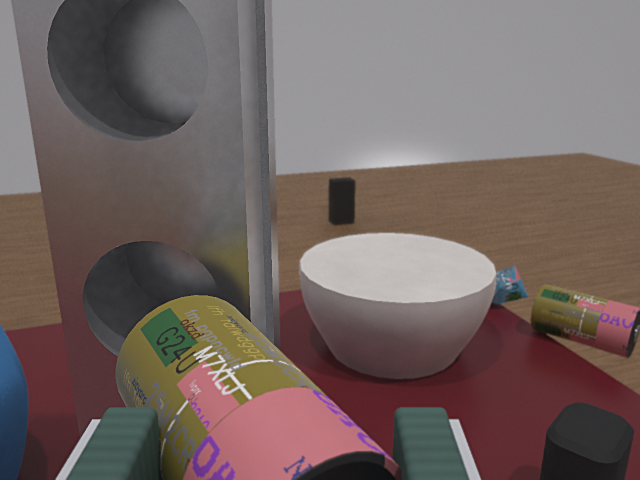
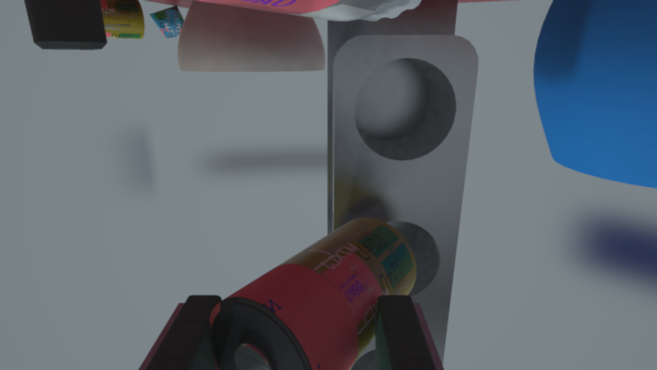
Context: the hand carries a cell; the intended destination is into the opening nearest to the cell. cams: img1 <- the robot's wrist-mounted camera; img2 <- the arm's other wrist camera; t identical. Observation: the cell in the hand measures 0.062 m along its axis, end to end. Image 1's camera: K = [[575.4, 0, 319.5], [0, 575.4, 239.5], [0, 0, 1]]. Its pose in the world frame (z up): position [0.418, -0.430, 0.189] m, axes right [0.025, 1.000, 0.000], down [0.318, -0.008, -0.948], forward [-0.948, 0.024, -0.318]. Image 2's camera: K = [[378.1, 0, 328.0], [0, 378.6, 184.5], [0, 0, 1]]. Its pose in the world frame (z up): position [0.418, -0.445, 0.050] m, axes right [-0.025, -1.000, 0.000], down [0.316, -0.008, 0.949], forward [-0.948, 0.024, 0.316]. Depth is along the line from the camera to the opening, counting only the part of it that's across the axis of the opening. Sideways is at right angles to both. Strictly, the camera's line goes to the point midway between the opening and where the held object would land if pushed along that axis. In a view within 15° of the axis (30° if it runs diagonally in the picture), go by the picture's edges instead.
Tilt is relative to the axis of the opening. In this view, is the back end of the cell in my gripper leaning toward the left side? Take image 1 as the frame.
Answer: No
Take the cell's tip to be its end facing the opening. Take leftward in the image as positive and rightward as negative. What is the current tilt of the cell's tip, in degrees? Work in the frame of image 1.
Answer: 29°
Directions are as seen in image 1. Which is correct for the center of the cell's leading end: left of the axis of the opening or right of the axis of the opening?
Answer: Right
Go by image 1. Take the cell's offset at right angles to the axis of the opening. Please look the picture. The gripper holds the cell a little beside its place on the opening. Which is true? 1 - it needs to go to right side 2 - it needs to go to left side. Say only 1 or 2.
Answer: 2
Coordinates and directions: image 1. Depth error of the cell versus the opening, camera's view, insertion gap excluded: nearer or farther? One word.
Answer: farther
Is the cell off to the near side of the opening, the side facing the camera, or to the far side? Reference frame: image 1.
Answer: far
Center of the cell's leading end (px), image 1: (186, 358)
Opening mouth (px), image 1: (152, 306)
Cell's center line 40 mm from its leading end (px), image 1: (263, 462)
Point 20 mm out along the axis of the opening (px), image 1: (127, 345)
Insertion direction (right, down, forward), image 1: [0.00, -0.32, 0.95]
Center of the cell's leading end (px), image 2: (372, 261)
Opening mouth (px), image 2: (395, 261)
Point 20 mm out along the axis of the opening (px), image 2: (405, 291)
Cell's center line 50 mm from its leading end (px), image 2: (285, 338)
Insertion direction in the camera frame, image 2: [0.00, -0.32, 0.95]
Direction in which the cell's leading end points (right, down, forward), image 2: [0.53, -0.22, 0.82]
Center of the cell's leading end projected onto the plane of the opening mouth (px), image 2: (369, 244)
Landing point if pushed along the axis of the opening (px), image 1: (197, 333)
